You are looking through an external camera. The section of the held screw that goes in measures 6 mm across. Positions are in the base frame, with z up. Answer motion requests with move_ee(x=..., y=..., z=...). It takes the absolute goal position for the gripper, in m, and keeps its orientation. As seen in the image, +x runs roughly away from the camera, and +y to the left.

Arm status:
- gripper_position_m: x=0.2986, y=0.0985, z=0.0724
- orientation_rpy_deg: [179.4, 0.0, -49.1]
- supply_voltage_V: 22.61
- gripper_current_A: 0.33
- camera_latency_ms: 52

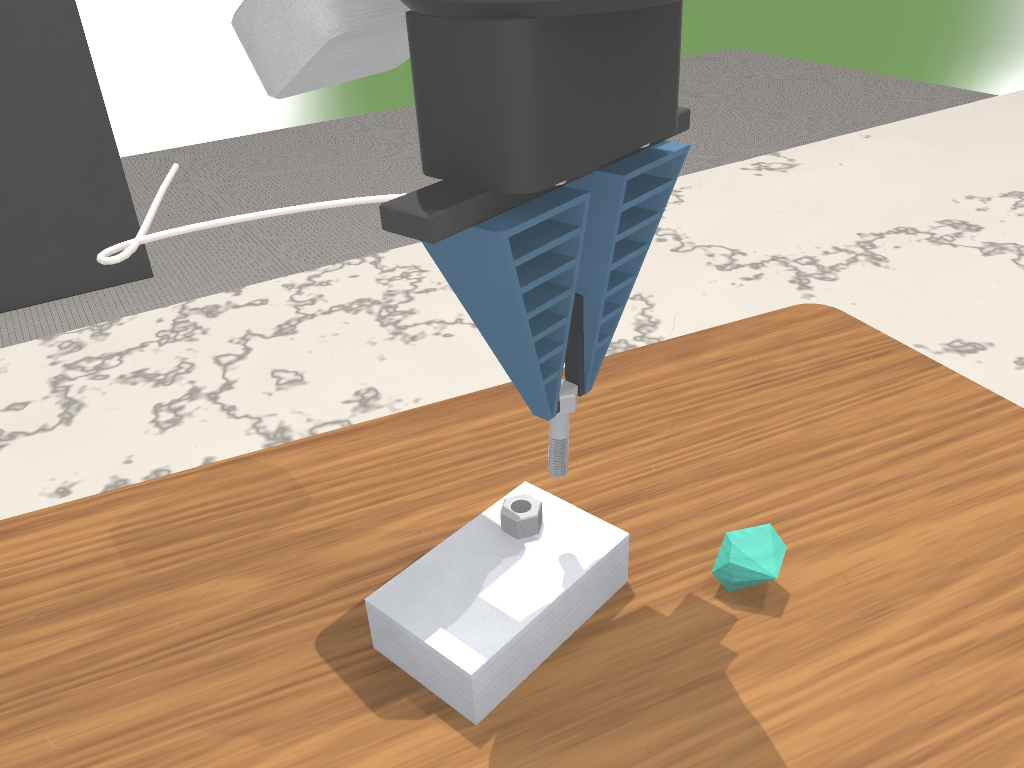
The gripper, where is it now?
x=0.2986, y=0.0985, z=0.0724
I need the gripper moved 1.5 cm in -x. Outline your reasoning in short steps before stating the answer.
Now at x=0.2986, y=0.0985, z=0.0724
Move by x=-0.0150, y=0.0000, z=0.0000
x: 0.2986 - 0.0150 = 0.2836
y: 0.0985 + 0.0000 = 0.0985
z: 0.0724 + 0.0000 = 0.0724
Answer: move_ee(x=0.2836, y=0.0985, z=0.0724)
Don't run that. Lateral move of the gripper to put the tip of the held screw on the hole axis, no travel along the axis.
move_ee(x=0.3077, y=0.1089, z=0.0724)
